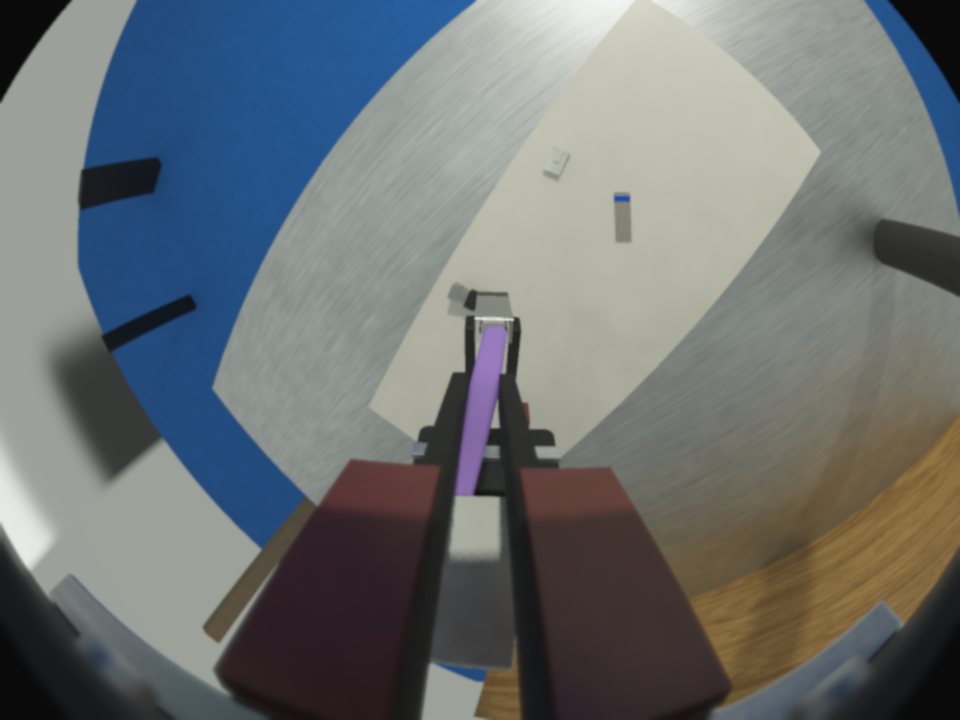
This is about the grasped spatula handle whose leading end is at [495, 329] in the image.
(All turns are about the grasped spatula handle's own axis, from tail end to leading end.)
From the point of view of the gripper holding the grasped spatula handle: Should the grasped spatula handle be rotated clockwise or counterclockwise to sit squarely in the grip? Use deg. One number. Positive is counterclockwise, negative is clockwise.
-8
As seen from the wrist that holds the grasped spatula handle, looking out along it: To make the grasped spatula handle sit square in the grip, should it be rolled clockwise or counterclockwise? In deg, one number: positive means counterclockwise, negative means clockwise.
-8
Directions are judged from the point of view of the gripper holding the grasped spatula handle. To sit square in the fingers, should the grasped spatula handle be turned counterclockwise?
No
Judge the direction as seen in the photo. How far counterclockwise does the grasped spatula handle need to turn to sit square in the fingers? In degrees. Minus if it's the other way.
-8
